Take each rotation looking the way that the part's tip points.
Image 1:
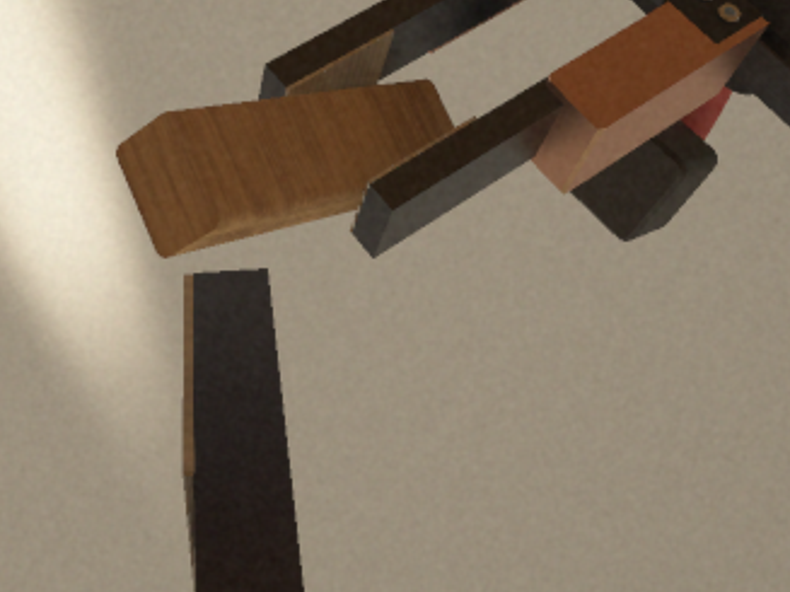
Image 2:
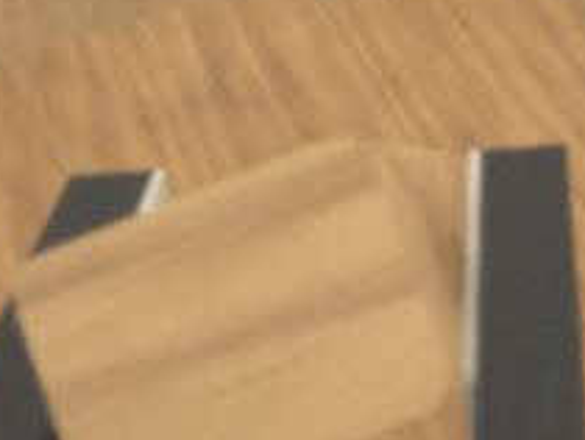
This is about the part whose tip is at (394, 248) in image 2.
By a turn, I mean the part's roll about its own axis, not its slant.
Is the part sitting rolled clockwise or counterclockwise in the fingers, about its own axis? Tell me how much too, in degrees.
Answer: Counterclockwise, 18.2°
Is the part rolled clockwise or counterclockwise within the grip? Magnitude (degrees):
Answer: Counterclockwise, 18.2°
